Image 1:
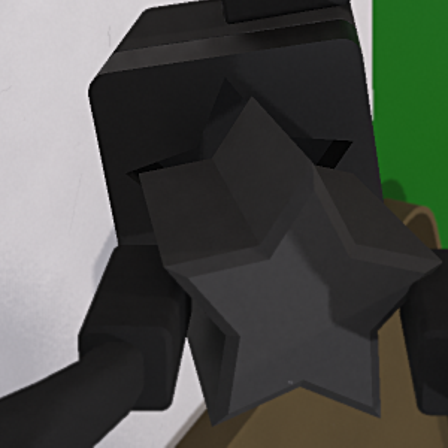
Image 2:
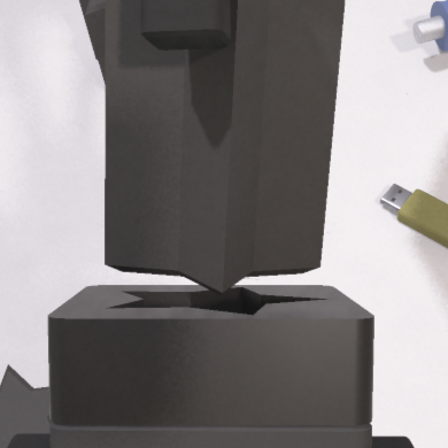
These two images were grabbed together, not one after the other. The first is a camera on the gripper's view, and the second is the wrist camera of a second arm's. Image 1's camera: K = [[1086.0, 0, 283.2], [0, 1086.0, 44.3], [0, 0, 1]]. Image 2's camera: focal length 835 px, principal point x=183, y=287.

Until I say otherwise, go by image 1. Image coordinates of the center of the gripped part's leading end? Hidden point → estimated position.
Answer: x=244, y=205

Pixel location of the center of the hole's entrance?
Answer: x=244, y=192

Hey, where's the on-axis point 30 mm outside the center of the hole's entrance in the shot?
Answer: x=231, y=288

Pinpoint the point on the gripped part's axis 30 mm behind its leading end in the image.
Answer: x=291, y=285

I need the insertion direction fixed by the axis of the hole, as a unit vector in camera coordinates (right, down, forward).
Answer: [0.02, -0.22, 0.97]

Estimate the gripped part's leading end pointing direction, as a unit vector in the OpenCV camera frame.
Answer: [-0.20, -0.14, 0.97]

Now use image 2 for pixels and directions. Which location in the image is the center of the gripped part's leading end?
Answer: x=209, y=263

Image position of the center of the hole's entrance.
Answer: x=209, y=299

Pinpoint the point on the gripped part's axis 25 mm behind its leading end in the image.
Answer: x=218, y=78

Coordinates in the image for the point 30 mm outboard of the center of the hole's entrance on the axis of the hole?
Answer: x=209, y=78

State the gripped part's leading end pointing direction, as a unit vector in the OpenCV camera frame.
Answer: [-0.03, 0.94, 0.33]

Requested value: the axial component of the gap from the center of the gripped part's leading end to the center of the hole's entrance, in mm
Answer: 4.9 mm

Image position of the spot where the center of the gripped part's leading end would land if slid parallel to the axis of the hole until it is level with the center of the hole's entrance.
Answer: x=209, y=299

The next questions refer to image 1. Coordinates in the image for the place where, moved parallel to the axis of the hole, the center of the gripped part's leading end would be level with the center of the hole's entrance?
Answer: x=246, y=192

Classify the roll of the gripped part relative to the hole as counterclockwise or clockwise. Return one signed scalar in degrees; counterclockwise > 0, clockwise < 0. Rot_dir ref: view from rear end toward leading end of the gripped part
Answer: -12

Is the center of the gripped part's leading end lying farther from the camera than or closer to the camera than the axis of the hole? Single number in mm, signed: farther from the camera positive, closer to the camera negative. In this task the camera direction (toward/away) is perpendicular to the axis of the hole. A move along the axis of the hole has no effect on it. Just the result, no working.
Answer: -0.1

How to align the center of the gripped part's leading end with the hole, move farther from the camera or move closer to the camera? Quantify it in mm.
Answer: farther, 0.1 mm

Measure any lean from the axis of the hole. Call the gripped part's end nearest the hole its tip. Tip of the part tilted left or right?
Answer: Left

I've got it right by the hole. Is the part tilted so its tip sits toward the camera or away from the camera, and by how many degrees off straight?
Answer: Tip away from the camera, 6°

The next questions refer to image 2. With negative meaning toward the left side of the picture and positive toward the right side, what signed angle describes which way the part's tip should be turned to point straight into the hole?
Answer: +3°

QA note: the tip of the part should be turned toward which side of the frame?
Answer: Right
